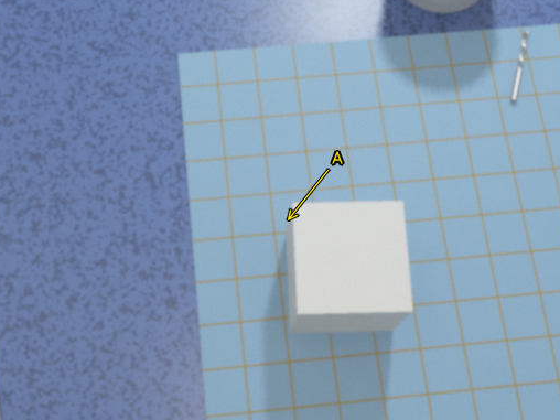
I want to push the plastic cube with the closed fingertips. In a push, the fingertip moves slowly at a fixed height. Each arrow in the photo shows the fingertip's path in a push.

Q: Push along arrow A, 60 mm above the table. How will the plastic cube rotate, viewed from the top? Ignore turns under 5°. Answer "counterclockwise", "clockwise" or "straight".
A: counterclockwise

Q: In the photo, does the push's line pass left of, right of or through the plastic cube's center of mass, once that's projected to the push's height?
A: Left of it

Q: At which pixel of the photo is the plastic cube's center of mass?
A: (344, 269)

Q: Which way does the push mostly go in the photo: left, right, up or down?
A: down

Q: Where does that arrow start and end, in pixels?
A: From (328, 169) to (288, 219)
